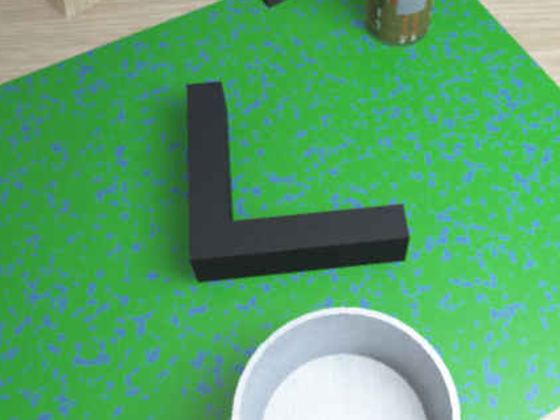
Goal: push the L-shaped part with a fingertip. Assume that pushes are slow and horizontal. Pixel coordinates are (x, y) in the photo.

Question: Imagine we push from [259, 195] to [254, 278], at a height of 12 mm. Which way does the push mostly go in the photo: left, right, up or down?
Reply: down

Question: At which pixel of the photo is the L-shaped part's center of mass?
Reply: [257, 205]

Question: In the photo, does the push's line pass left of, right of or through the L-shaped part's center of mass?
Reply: Through it

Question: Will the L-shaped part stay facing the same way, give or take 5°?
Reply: Yes.
